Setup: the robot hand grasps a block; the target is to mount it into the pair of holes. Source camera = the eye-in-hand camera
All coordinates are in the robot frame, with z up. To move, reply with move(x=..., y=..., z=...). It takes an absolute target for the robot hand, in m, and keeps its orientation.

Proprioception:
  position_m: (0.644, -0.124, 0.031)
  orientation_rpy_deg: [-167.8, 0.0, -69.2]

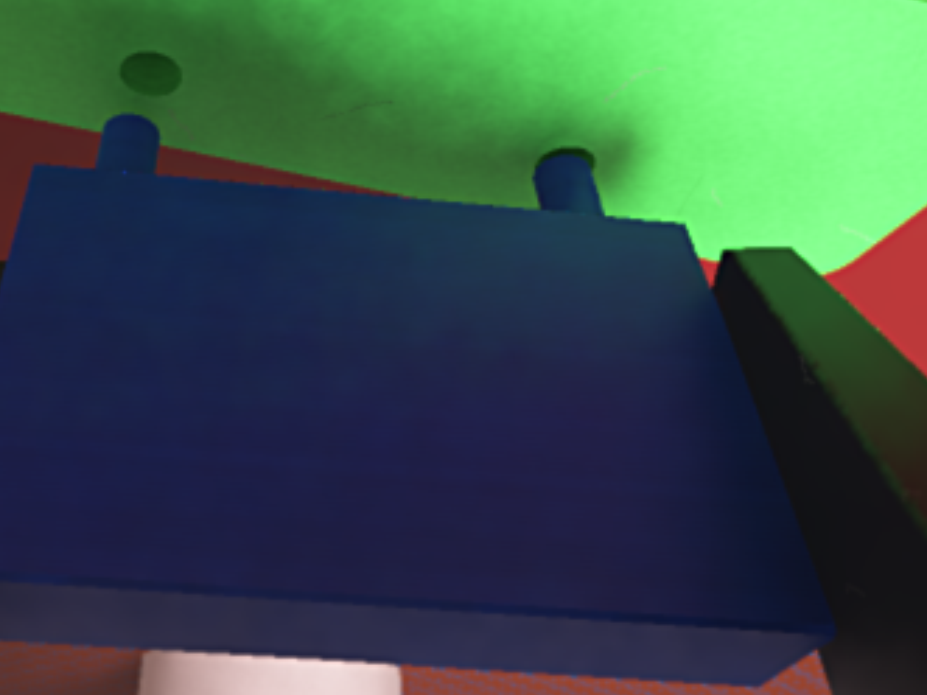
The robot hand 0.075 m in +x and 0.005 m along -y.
move(x=0.719, y=-0.129, z=0.031)
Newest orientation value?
[-167.8, 0.0, -69.2]
